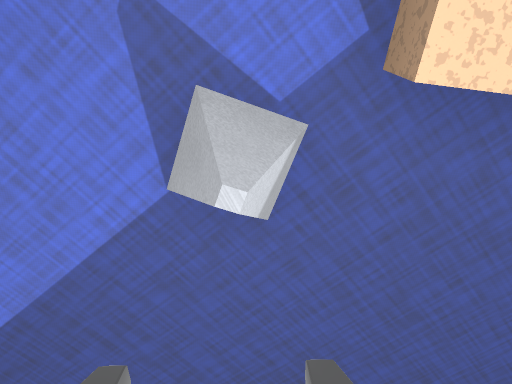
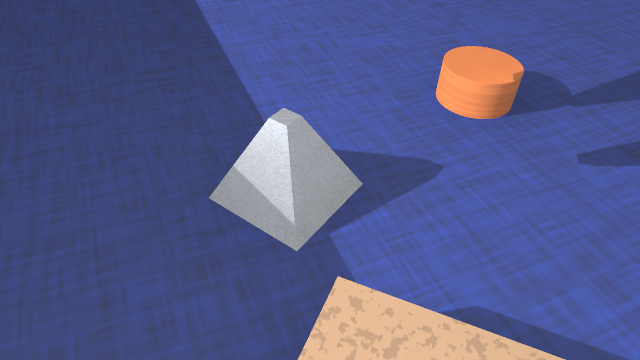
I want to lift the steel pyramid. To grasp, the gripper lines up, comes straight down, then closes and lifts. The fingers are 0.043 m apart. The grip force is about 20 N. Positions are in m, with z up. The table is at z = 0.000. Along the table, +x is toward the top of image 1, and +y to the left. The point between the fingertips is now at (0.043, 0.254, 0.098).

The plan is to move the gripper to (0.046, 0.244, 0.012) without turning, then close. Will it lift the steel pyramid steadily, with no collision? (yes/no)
no
